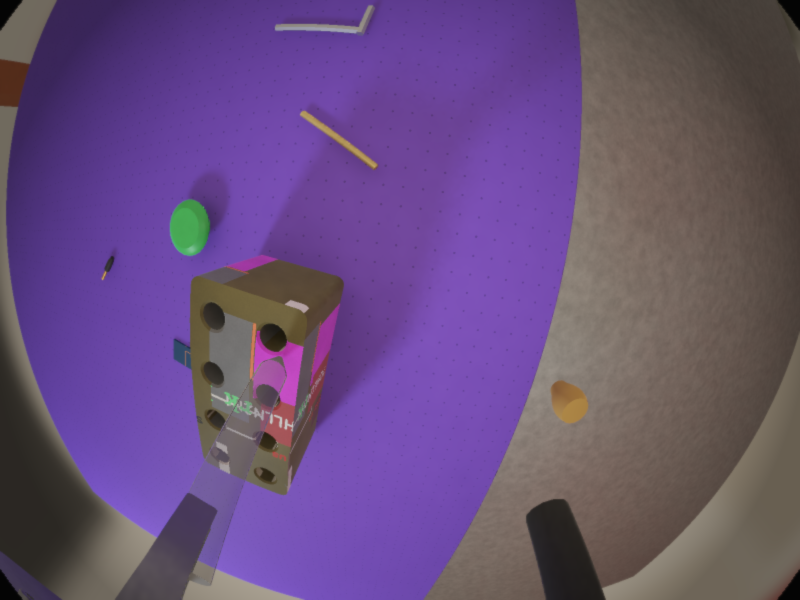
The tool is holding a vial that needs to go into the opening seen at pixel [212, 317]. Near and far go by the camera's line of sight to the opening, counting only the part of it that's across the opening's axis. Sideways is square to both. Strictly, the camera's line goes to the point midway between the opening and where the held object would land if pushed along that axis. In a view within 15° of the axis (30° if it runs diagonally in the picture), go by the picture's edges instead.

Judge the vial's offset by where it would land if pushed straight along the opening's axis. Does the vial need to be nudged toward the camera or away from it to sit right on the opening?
Away from it
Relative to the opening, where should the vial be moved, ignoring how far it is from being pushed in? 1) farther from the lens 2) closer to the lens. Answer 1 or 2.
1
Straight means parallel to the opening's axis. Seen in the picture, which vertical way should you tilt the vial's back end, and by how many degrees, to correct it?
Up, 7°
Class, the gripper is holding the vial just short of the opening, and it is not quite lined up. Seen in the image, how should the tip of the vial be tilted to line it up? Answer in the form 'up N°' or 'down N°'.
down 7°
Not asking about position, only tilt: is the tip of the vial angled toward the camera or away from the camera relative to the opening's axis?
away
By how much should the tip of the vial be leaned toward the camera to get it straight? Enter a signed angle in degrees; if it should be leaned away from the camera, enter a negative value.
4°
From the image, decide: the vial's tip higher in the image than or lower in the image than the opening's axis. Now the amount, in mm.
39.1 mm lower
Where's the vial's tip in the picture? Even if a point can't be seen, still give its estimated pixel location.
(279, 359)
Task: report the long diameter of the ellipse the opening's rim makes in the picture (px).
29
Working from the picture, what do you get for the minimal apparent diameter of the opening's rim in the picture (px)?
20
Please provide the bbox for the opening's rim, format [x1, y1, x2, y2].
[201, 303, 223, 330]
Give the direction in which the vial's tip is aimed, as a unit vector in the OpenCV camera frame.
[-0.07, -0.34, 0.94]
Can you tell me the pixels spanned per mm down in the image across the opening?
1.8
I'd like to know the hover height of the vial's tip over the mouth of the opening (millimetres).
1.6
